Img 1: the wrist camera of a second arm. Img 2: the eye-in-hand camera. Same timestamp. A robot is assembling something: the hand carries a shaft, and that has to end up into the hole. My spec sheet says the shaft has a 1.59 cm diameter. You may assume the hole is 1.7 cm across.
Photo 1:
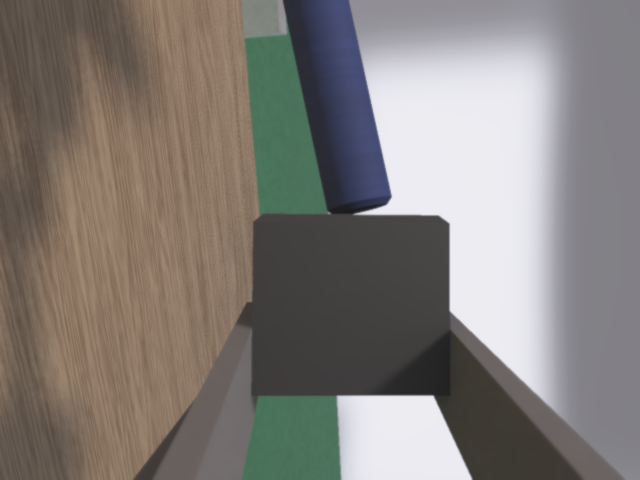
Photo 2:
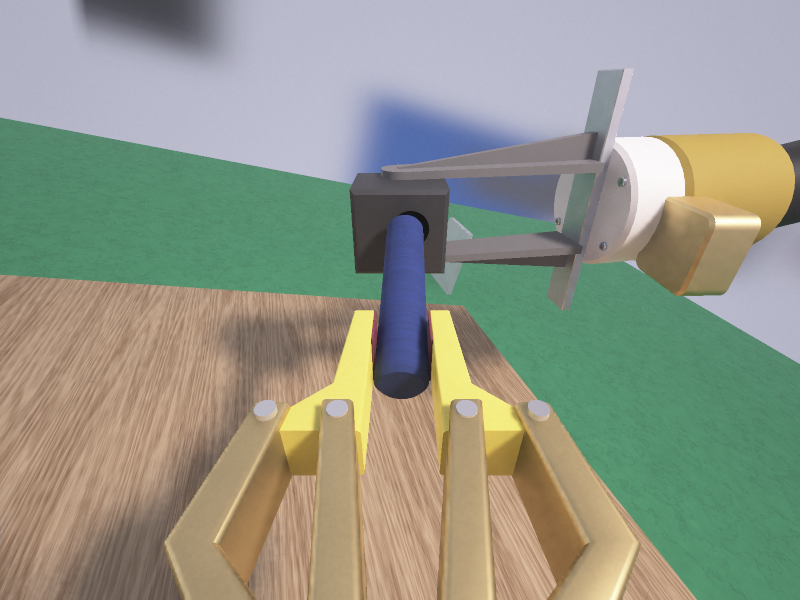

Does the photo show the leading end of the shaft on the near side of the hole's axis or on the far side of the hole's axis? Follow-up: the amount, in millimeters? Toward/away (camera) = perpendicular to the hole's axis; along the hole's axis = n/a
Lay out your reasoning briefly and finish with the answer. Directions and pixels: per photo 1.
Photo 1: tip at (360, 210), hole at (357, 220)
Photo 2: tip at (405, 229), hole at (410, 229)
Let g be the gap along the axis, d the offset away from photo 1's camera, and s the offset to the right in photo 1
s ≈ 0.8 mm
In photo 1 it looks 2.4 mm out along the axis: 1.0 g - 0.08 d = 2.4
In photo 2 it looks -2.3 mm across the axis (right is positive): -0.99 d + 0.16 s = -2.3
Solving: g = 2.6 mm, d = 2.5 mm
Answer: far side, 2.5 mm
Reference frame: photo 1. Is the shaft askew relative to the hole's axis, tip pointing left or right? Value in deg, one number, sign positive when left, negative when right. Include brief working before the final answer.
Tip at (360, 210)
50 mm back along its center line: (317, 11)
If it were straight, that would be at (361, 5)
The difference has a component of 43.5 px left
At about 4.09 px/mm, that's 43.5 / 4.09 = 10.6 mm
Its tail end leans asin(10.6 / 50) = 12° that way, so its tip points right
Answer: -12
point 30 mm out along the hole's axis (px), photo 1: (357, 94)
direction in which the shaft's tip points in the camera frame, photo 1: [0.21, 0.98, -0.06]
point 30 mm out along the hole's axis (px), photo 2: (411, 255)
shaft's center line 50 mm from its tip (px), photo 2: (403, 306)
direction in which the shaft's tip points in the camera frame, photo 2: [0.02, -0.68, 0.73]
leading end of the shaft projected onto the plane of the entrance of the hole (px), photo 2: (405, 227)
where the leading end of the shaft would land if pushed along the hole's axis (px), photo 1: (360, 220)
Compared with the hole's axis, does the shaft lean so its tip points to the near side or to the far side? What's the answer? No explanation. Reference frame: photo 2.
near side
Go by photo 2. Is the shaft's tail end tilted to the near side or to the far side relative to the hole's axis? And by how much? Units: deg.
far side, 12 degrees
